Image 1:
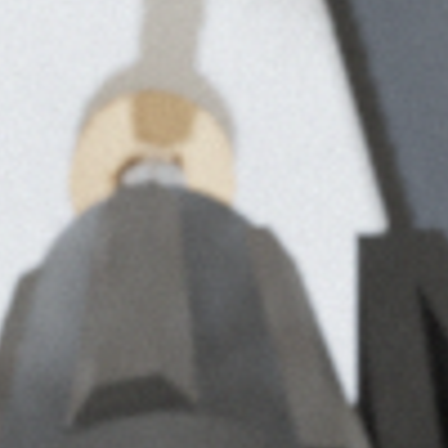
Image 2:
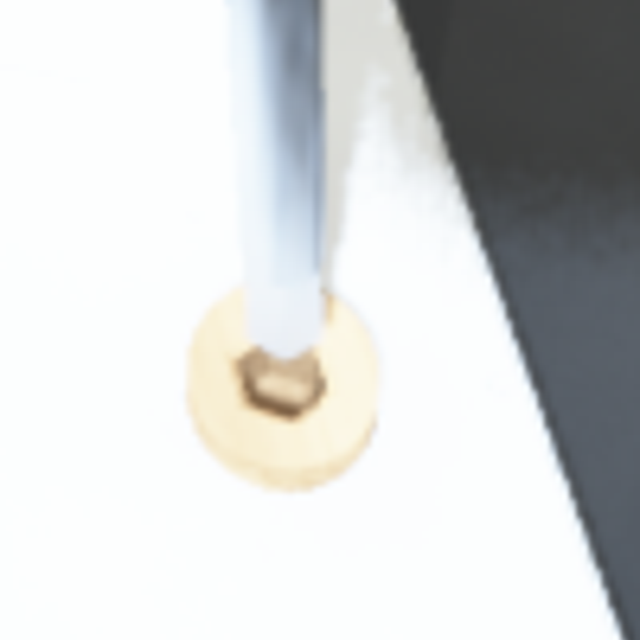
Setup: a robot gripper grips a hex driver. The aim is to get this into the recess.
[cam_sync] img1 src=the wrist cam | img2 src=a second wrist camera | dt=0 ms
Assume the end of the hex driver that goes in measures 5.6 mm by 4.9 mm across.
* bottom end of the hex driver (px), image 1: [156, 192]
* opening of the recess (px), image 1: [152, 184]
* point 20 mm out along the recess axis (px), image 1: [163, 211]
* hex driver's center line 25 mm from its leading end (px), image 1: [157, 229]
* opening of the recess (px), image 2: [282, 371]
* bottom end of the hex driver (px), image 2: [284, 322]
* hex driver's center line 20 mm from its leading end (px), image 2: [279, 163]
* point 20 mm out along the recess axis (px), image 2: [289, 220]
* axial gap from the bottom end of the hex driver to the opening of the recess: 6.7 mm
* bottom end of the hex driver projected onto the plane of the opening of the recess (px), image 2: [282, 370]
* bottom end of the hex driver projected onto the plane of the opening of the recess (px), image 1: [152, 183]
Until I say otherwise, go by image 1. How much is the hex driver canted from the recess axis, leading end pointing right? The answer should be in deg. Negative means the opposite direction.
2.2
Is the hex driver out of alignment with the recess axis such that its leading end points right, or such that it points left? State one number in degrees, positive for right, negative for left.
2.2
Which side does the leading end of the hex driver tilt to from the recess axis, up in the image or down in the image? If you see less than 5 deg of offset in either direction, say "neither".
neither
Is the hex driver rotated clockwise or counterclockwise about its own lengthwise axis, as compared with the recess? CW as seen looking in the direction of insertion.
clockwise
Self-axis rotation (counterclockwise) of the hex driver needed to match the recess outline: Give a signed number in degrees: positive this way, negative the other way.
14.1
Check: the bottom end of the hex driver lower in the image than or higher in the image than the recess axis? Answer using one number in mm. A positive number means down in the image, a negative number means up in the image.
-0.1
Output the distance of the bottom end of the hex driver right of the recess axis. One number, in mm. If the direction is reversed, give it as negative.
0.0
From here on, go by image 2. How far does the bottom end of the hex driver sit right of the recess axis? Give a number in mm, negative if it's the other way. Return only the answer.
0.0
